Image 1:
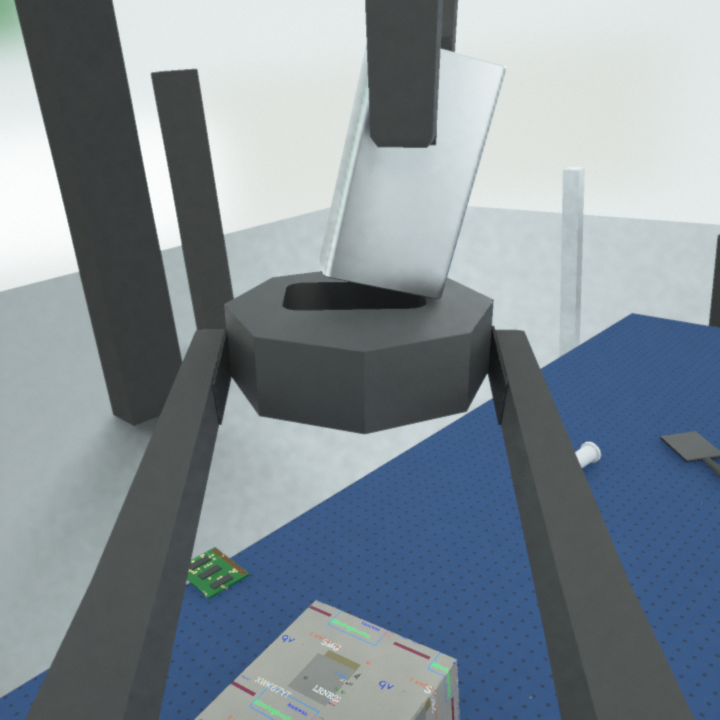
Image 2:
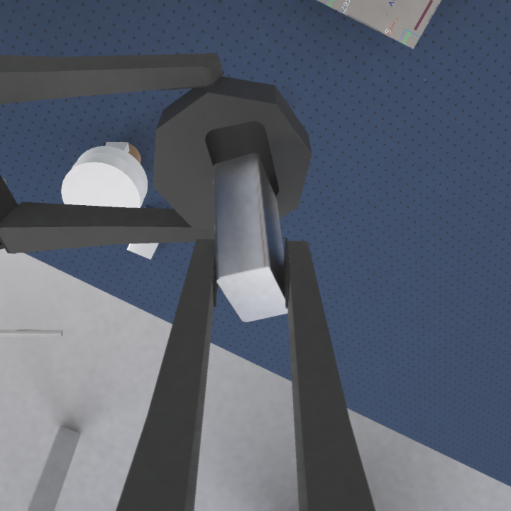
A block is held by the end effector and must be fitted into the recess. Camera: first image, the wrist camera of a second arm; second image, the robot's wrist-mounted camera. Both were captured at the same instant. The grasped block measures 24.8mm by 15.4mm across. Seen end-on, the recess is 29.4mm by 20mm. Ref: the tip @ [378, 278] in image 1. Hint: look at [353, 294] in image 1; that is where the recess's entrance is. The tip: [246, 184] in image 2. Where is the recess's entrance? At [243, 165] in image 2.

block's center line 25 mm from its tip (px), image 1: [408, 158]
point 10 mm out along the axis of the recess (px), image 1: [353, 248]
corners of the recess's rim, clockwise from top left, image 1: [287, 282], [418, 280], [428, 308], [280, 310]
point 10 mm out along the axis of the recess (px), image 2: [242, 181]
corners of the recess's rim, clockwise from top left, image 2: [202, 131], [263, 118], [281, 196], [225, 207]
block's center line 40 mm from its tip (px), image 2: [254, 281]
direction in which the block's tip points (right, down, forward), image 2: [-0.07, -0.79, 0.62]
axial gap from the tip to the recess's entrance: 0.35 cm
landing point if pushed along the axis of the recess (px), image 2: [246, 179]
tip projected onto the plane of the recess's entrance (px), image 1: [378, 294]

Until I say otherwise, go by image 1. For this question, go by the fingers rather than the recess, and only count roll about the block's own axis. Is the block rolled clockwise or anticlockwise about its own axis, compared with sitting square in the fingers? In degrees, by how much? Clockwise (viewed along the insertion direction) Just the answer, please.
anticlockwise, 18°

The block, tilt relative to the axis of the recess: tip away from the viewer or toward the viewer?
toward

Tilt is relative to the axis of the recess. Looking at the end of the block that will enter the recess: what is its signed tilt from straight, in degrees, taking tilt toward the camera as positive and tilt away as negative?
2°

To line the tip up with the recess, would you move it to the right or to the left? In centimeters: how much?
left, 0.52 cm

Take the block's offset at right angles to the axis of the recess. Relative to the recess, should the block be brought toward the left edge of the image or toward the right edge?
It should be brought toward the left edge.

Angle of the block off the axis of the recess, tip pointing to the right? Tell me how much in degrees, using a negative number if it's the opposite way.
-14

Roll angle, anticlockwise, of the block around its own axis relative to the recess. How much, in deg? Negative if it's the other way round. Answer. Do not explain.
5

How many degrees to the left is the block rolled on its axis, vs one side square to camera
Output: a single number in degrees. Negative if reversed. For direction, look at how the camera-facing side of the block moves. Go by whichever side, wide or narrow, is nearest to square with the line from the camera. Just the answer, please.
-12

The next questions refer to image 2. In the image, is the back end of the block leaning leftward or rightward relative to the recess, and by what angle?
Rightward, 5°

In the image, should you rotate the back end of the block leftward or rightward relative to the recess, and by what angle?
Leftward, 5°

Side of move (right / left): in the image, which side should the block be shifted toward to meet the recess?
Left

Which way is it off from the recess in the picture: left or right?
Right
